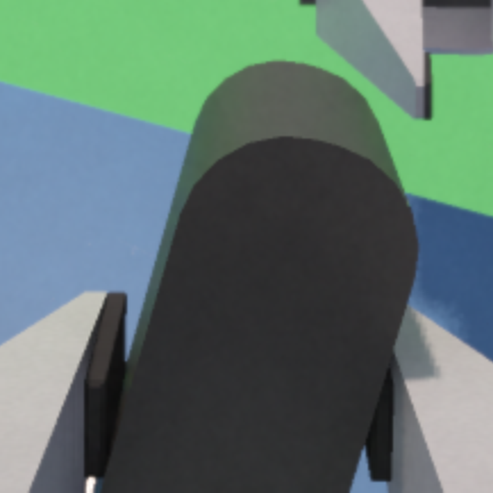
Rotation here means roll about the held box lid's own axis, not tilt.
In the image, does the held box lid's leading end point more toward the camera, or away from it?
away
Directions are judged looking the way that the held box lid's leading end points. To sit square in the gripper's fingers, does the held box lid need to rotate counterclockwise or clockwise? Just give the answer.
counterclockwise
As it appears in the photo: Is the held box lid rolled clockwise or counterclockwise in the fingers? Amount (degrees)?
14.7° clockwise
